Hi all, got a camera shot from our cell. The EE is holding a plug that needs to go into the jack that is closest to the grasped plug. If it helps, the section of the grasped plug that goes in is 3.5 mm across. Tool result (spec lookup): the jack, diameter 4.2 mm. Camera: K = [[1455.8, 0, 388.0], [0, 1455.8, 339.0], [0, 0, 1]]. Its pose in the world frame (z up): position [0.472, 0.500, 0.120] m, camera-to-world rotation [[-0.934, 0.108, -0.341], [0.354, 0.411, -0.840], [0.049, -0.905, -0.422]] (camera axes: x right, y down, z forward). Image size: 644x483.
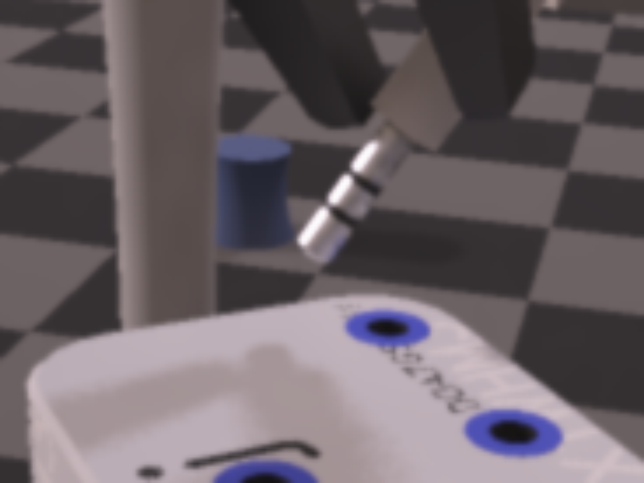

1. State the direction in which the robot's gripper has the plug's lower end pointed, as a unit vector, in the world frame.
[0.56, -0.07, -0.83]

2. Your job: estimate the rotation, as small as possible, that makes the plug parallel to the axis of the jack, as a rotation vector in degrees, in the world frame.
[5, 34, 0]

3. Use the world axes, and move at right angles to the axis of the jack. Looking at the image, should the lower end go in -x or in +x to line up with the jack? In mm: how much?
-x, 7 mm

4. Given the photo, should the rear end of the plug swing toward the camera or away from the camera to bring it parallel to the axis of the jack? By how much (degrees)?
Toward, 9 degrees

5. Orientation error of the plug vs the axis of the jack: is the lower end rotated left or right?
Left

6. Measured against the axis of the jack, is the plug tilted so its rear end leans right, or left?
Right

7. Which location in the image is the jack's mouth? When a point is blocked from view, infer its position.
(387, 328)

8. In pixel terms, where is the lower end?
(311, 254)

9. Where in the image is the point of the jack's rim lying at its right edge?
(410, 329)

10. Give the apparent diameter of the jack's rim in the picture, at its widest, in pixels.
45 px

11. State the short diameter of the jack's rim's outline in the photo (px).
19 px

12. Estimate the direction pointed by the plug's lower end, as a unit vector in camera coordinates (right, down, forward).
[-0.59, 0.78, 0.22]

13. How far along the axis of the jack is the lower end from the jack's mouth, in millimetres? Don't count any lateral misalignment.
7 mm

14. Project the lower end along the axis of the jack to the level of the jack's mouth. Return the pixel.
(308, 329)
